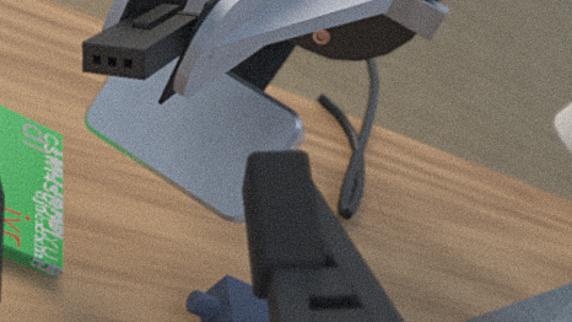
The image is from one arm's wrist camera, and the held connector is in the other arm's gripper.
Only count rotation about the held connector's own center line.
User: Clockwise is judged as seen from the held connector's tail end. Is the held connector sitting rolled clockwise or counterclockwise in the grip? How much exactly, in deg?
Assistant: clockwise, 25 degrees

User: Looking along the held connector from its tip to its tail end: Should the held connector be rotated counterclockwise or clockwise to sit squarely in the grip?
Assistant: clockwise

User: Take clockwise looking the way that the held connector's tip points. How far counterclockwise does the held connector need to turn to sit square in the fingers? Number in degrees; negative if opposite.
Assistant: 25

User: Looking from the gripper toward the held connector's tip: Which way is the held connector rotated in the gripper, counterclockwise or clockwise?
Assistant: clockwise
